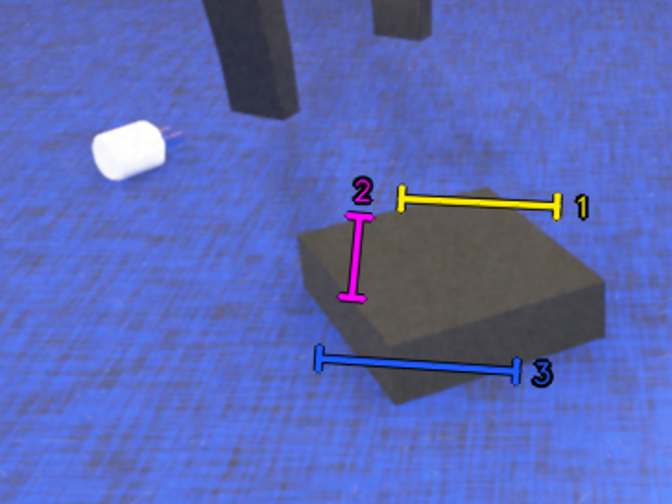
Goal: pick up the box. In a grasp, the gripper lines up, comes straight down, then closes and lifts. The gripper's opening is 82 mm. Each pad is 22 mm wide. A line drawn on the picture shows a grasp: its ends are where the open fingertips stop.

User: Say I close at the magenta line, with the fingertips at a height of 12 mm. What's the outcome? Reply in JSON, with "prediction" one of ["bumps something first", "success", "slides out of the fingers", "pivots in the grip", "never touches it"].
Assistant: {"prediction": "bumps something first"}
